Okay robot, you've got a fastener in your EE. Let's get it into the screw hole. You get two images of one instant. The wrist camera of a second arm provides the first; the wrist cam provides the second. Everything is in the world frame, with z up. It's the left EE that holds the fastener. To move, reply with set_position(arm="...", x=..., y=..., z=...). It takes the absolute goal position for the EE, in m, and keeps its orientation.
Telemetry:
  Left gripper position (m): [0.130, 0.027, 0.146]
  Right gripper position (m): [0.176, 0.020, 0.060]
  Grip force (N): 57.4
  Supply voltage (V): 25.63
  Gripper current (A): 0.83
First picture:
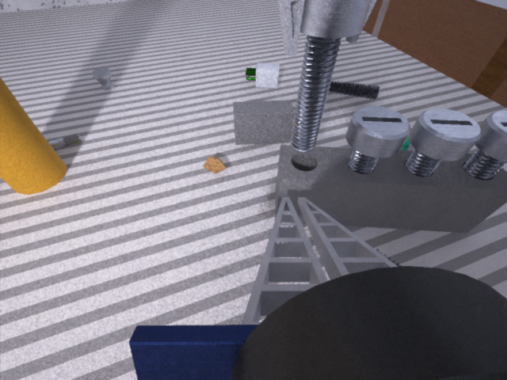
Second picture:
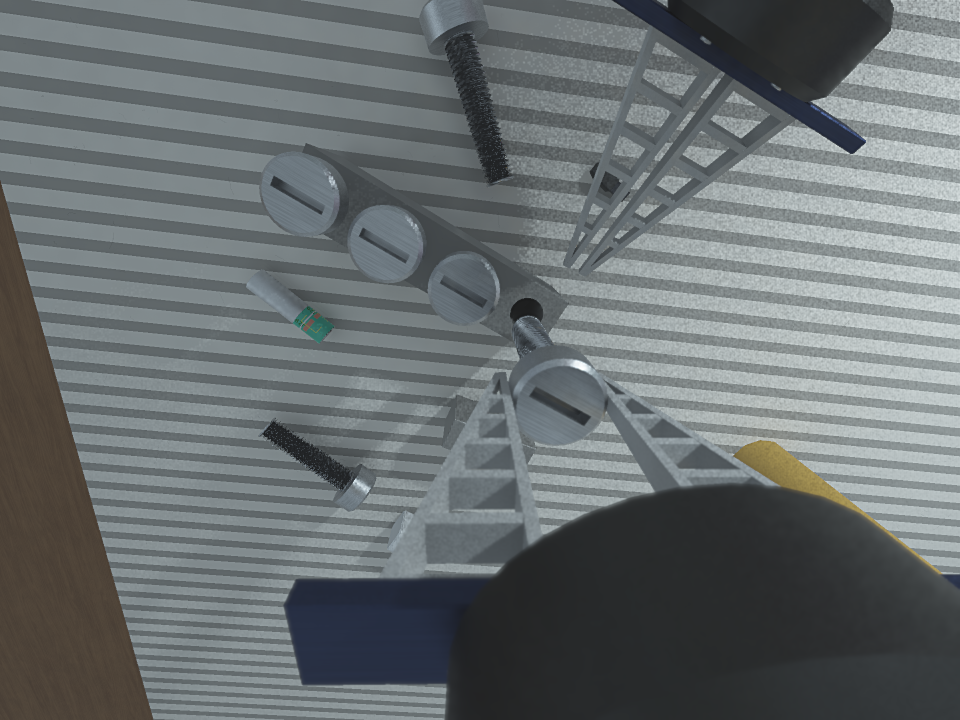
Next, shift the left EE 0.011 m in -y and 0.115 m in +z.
set_position(arm="left", x=0.130, y=0.016, z=0.261)
